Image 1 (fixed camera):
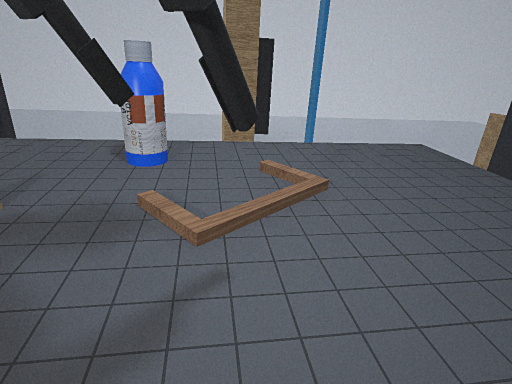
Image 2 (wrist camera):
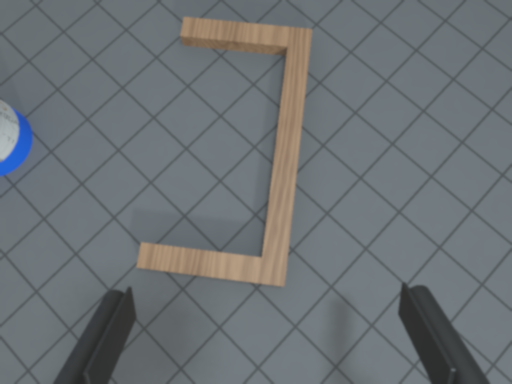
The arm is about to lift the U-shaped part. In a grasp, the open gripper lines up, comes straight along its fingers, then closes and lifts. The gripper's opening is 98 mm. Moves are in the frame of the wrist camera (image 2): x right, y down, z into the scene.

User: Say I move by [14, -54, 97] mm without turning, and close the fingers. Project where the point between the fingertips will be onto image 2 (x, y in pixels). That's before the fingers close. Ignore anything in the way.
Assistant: [285, 169]

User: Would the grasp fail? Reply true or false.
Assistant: false

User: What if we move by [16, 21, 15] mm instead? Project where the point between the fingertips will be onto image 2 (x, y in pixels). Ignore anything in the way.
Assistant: [303, 341]

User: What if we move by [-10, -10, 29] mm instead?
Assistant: [241, 258]
